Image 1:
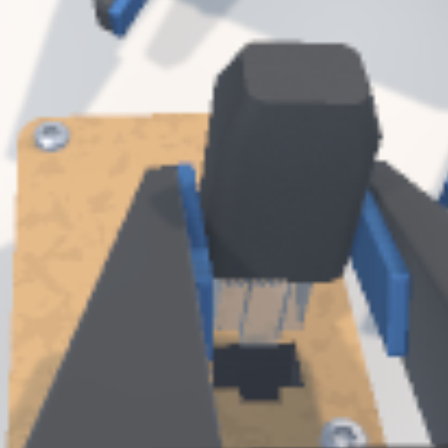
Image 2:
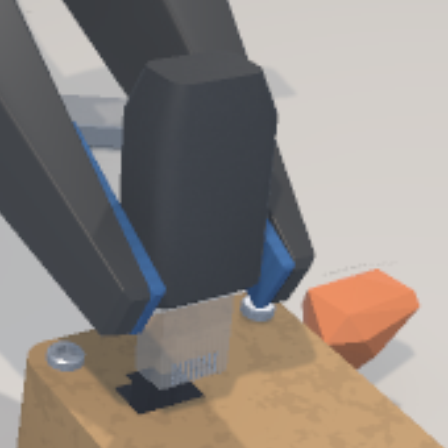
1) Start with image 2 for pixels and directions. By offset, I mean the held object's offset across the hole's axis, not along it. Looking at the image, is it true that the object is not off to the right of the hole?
No

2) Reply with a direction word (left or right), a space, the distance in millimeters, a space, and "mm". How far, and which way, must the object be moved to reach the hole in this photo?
left 2.4 mm

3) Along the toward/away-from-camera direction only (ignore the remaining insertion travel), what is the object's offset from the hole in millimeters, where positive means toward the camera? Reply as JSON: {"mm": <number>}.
{"mm": 2.8}

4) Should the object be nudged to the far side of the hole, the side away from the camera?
Yes

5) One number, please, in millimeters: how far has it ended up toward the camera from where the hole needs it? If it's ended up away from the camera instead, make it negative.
+2.8 mm

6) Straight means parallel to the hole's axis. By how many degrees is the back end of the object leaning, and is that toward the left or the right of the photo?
6°, toward the left.

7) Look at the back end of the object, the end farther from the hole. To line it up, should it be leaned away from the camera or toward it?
Toward it

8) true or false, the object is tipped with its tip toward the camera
true

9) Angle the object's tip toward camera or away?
away
